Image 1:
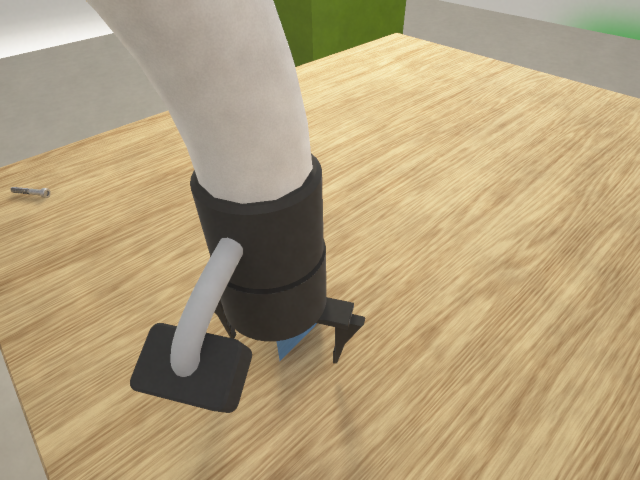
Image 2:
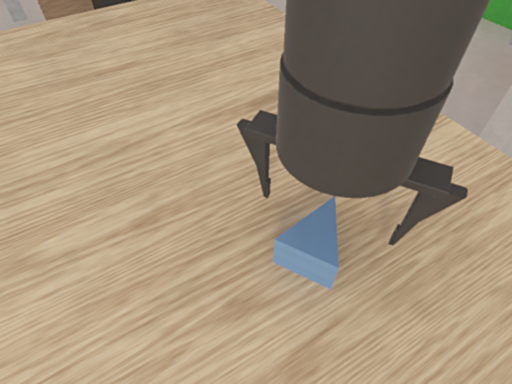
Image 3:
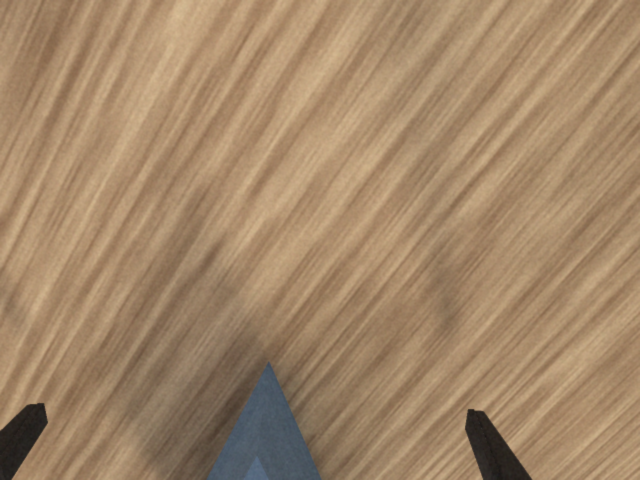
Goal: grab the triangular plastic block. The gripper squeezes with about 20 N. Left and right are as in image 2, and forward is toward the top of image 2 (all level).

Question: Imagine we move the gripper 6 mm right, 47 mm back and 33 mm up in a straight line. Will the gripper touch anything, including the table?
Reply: No.
